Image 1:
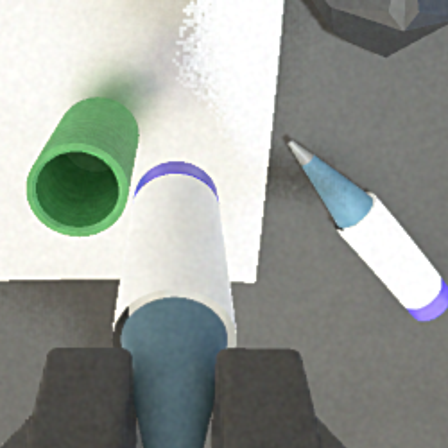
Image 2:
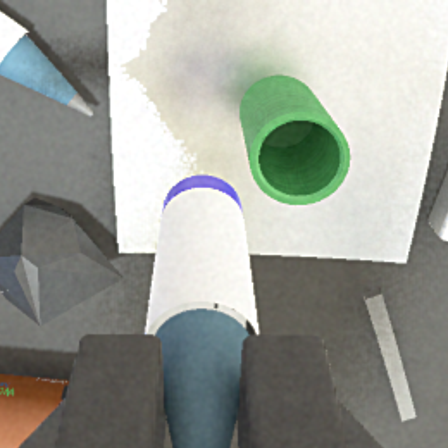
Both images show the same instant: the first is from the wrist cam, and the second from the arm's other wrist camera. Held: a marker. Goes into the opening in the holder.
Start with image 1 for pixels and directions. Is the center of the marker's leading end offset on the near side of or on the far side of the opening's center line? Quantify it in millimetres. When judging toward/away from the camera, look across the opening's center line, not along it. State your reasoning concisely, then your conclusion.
Image 1: leading end at (176, 197), opening at (76, 191)
Image 2: leading end at (202, 209), opening at (300, 160)
Let g be the gap along the axis, d the offset away from image 1's camera, and s the offset to the right in image 1
s ≈ 22.6 mm
In image 1 it looks -6.0 mm out along the axis: 0.41 g + 0.9 d - 0.16 s = -6.0
In image 2 it looks 1.8 mm out along the axis: 0.36 g - 0.72 d - 0.59 s = 1.8
Solving: g = 19.2 mm, d = -11.4 mm
Final answer: Near side, 11.4 mm
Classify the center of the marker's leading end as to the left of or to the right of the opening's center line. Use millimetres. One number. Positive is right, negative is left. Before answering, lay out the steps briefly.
Leading end at (176, 197), opening at (76, 191)
Gap along the axis ≈ 18.9 mm
Pushed straight in, it lands at (176, 167)
Its miss has a component of 92.9 px right
Scale that way ≈ 4.12 px/mm
Offset = 92.9 / 4.12 = 22.5 mm
Final answer: 22.5
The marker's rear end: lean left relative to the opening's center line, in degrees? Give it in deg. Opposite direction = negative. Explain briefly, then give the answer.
Leading end at (176, 197)
50 mm back along its center line: (174, 335)
If it were straight, that would be at (174, 335)
The difference has a component of 0.0 px right
At about 6.83 px/mm, that's 0.0 / 6.83 = 0.0 mm
Its rear end leans asin(0.0 / 50) = 0° that way
Final answer: 0
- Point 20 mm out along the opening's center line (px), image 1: (63, 226)
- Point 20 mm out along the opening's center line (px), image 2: (313, 190)
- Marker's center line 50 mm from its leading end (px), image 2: (201, 343)
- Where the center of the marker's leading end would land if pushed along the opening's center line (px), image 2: (202, 179)
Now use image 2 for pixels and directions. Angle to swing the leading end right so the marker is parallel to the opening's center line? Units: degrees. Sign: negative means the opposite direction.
0
